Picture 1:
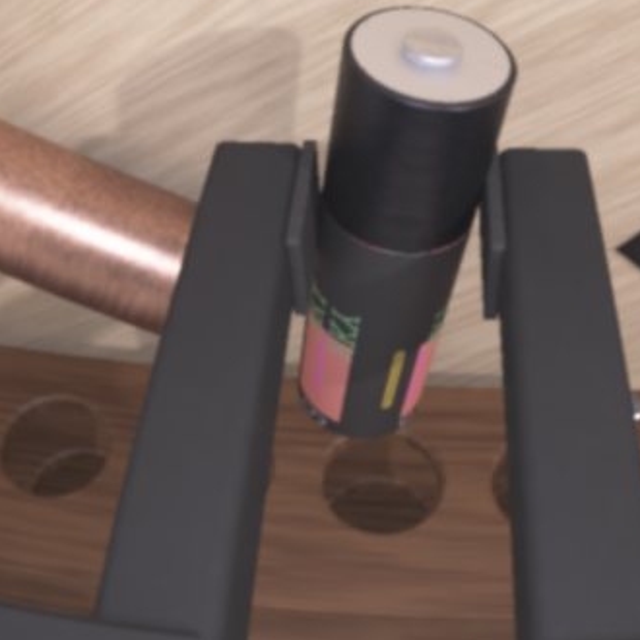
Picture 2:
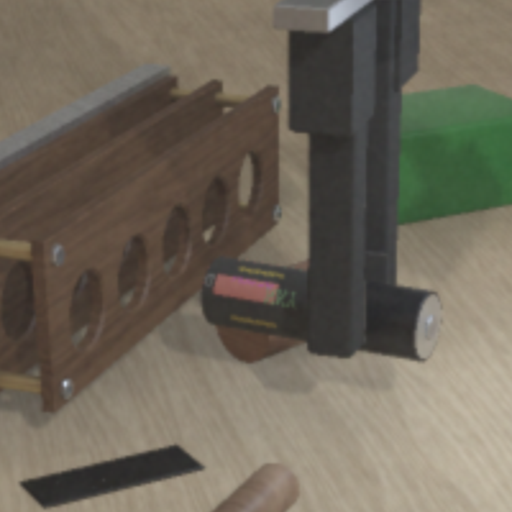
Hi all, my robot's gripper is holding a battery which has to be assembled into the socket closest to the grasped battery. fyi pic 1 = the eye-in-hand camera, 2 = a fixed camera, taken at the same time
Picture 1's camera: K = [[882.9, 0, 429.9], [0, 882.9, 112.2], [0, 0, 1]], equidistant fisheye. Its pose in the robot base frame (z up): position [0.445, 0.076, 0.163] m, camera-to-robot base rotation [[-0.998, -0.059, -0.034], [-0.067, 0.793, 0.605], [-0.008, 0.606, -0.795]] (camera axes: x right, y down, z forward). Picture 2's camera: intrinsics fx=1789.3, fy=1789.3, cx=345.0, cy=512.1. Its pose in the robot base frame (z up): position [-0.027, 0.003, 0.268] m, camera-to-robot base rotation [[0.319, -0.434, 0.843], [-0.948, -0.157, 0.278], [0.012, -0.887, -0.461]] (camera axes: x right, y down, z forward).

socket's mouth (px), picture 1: [381, 478]
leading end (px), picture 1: [358, 388]
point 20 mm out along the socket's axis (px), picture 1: [383, 423]
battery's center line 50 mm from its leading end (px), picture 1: [404, 176]
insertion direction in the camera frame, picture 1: [-0.07, 0.79, 0.61]
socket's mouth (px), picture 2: [135, 273]
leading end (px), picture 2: [216, 290]
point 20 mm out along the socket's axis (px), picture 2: [195, 281]
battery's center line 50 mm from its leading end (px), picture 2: [366, 316]
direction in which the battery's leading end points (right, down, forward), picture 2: [-0.91, -0.20, 0.37]
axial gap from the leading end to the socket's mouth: 25 mm
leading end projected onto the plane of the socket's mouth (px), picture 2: [142, 280]
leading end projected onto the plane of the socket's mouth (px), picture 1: [357, 460]
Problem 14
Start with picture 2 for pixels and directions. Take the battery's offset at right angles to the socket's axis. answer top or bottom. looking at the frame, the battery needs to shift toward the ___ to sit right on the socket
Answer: top
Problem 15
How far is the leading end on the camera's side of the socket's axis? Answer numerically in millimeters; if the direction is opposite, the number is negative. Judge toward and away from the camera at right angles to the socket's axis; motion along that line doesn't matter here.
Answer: -6
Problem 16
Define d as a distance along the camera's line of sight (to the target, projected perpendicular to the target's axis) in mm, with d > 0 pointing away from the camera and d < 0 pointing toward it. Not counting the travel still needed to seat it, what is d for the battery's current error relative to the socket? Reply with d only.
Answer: 6
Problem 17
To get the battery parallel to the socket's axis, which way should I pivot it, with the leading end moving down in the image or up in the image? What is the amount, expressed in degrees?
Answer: down, 2 deg
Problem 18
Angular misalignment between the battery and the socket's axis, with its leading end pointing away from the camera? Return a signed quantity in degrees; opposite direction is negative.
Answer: 6
